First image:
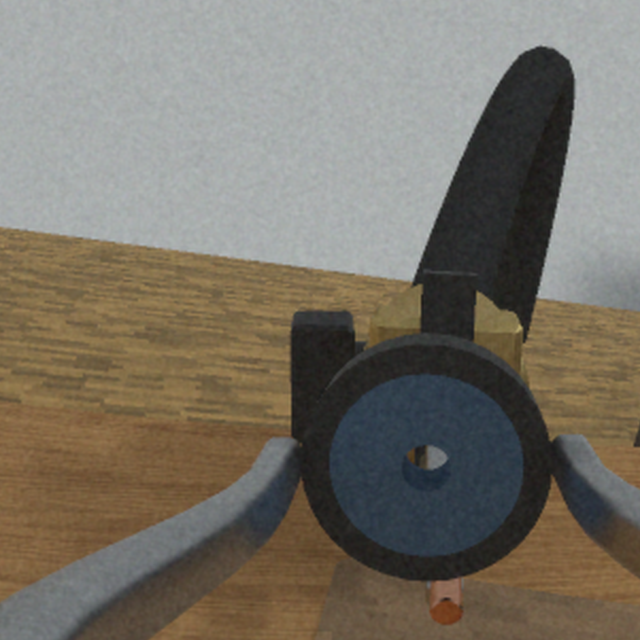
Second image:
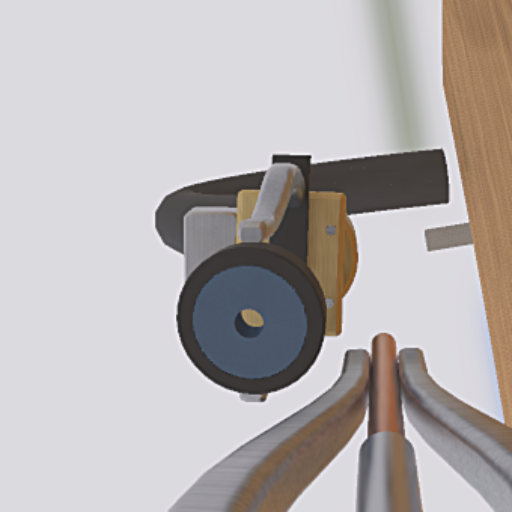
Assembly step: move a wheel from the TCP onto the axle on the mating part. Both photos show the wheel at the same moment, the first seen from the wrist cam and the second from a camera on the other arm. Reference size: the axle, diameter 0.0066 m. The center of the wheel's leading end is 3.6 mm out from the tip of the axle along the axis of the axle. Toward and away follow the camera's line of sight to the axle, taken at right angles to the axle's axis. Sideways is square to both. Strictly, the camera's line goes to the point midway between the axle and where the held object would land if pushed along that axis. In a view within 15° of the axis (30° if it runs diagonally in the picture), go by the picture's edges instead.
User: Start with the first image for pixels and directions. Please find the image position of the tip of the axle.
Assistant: (446, 612)
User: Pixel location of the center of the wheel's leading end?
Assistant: (428, 448)
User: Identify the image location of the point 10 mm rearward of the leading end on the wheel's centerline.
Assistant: (426, 465)
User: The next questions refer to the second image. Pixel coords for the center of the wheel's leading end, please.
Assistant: (248, 323)
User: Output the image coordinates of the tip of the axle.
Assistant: (383, 344)
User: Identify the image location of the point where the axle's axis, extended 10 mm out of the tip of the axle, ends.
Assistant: (383, 334)
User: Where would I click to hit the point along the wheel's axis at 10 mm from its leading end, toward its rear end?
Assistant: (254, 314)
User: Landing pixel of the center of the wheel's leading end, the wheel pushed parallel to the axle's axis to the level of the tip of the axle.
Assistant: (246, 327)
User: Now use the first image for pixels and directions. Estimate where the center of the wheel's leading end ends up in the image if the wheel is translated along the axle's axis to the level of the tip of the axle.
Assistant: (428, 441)
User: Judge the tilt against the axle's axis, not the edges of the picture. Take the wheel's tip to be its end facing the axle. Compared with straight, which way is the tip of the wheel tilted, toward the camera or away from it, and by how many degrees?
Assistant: Away from the camera, 3°
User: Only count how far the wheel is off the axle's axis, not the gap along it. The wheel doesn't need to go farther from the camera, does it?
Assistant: Yes, it does.
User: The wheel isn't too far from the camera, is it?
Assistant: No, it isn't.
